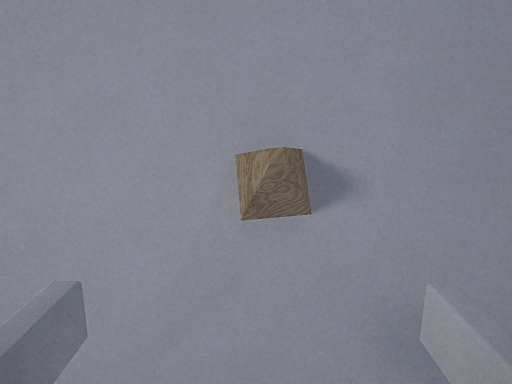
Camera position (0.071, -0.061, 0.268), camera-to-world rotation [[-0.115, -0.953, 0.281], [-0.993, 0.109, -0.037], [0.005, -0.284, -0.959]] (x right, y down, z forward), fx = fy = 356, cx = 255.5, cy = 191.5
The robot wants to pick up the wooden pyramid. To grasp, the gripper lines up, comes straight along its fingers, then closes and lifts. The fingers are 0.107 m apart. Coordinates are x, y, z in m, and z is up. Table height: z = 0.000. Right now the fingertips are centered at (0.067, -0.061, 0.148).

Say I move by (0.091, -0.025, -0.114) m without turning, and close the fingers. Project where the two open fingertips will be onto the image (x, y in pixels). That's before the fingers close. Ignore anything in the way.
(198, 163) and (351, 165)

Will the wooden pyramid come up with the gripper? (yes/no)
yes
